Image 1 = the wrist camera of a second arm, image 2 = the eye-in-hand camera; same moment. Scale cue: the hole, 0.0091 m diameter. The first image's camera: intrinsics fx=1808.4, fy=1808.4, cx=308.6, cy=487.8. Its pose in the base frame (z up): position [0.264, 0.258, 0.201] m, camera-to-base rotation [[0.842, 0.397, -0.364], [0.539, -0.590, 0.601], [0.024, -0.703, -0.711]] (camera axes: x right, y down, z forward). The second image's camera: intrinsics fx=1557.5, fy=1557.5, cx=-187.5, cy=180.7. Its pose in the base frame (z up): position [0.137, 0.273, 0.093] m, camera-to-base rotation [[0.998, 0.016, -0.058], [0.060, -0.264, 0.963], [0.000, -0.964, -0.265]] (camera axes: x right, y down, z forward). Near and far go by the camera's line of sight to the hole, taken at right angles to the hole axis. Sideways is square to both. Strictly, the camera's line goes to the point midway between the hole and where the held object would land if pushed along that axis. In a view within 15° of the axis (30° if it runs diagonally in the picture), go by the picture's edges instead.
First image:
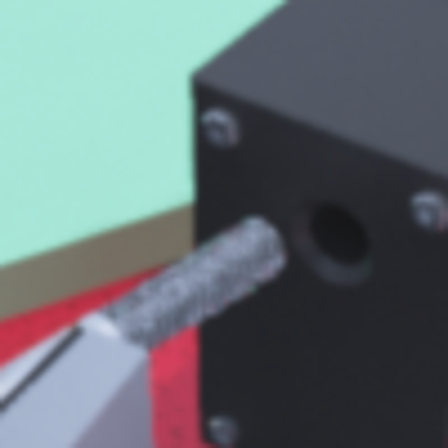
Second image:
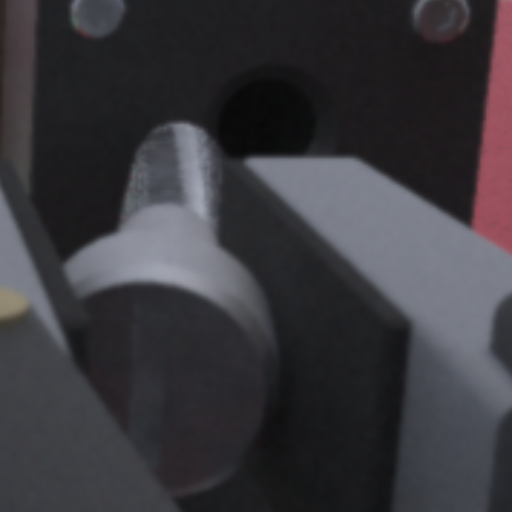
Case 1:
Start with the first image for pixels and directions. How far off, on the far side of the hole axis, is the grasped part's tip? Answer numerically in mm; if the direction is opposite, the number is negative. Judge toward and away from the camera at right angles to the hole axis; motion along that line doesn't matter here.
7.1

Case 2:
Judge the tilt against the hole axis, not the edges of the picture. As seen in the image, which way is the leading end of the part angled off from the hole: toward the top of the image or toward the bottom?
bottom

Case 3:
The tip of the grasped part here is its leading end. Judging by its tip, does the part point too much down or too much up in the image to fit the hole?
down

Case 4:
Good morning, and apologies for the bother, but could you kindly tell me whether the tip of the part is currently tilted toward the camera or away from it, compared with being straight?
Toward

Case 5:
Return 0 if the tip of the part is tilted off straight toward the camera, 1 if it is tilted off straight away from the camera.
0
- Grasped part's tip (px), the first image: (264, 245)
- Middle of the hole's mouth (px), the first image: (331, 242)
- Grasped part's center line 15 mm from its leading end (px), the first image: (179, 298)
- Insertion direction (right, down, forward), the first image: [0.54, -0.59, 0.60]
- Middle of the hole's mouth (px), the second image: (270, 130)
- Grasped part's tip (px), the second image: (178, 164)
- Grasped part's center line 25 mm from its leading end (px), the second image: (167, 246)
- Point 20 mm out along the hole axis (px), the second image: (326, 188)
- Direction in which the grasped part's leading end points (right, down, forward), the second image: [0.25, -0.26, 0.93]
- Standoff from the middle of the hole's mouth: 2.5 mm
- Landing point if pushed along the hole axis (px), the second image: (174, 157)
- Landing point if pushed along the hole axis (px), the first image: (274, 235)

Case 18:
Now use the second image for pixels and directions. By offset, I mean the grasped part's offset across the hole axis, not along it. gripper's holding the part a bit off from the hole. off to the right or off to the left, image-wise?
to the left
